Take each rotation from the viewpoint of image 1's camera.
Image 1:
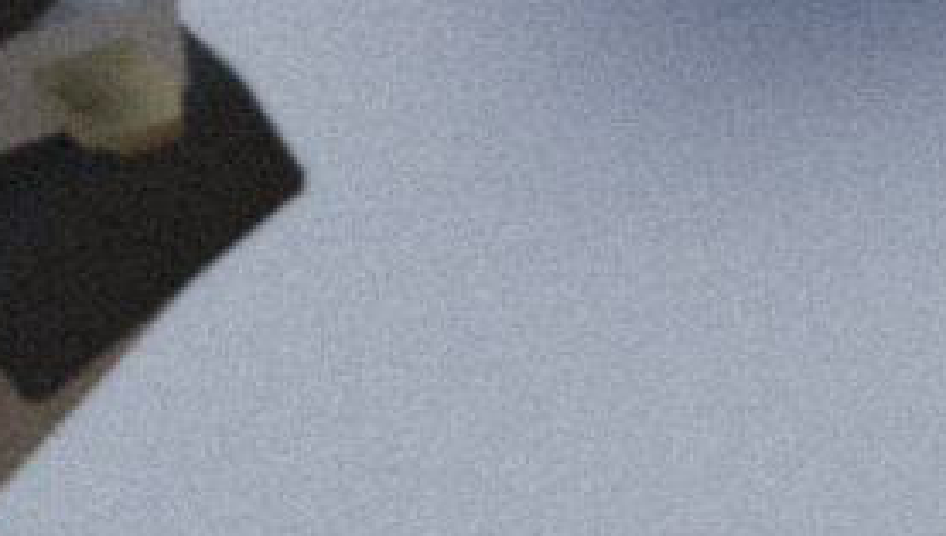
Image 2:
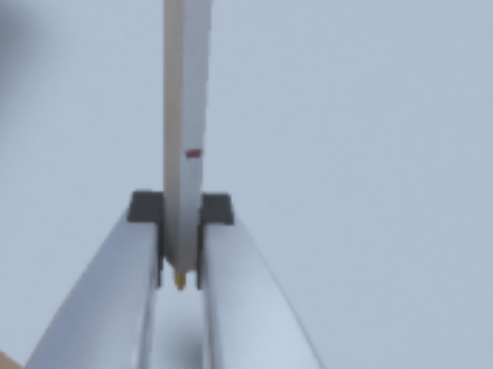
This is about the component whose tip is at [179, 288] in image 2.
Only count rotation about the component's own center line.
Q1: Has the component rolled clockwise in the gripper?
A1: Yes
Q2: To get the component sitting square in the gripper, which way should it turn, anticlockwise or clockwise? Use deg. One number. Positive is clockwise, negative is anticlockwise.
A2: -23
